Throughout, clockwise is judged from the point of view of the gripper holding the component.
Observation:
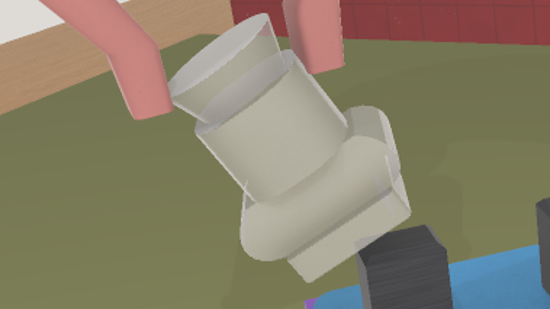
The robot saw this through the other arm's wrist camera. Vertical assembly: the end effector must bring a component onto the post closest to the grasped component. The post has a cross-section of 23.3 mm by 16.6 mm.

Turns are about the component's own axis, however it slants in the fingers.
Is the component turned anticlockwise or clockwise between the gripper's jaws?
Clockwise
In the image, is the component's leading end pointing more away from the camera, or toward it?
Away
